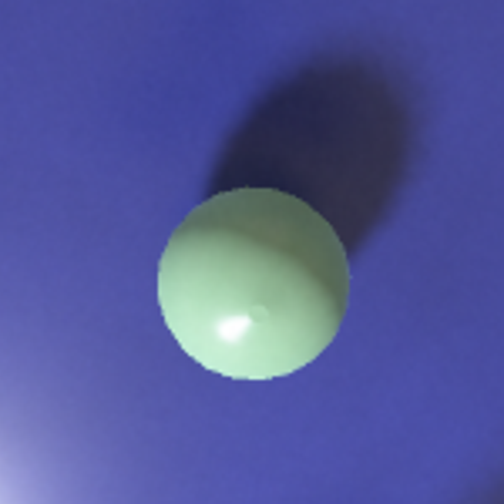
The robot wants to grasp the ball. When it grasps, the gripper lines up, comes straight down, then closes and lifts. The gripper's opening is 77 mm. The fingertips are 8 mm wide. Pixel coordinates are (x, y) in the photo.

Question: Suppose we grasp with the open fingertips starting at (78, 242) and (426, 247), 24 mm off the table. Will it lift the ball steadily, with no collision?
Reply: Yes.
